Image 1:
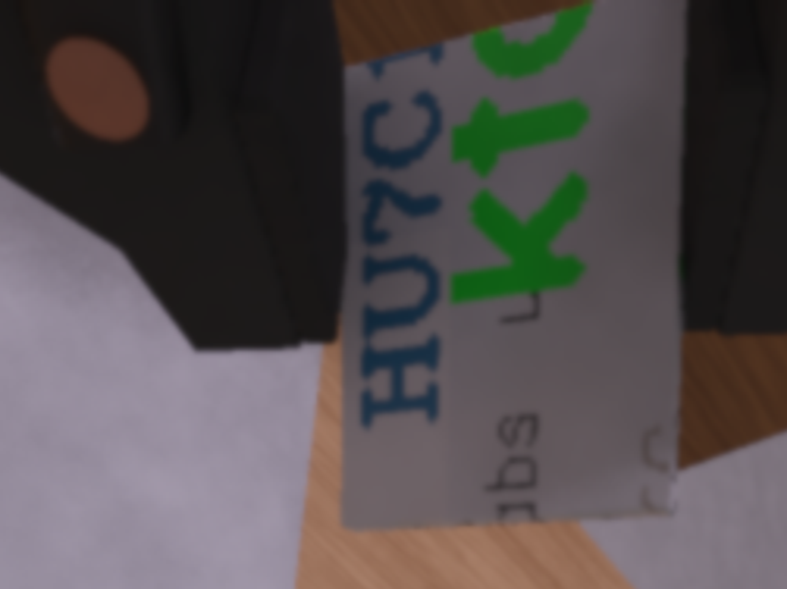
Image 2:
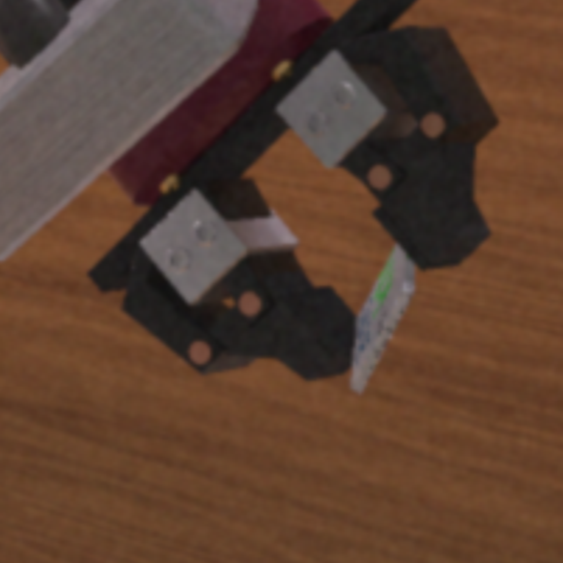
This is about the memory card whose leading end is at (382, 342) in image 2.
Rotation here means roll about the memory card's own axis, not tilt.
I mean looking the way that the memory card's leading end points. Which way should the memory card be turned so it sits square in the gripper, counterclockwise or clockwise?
counterclockwise

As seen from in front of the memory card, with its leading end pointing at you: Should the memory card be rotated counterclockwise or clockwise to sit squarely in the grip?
clockwise

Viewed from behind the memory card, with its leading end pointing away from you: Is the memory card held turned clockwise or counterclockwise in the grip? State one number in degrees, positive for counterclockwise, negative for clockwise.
-18
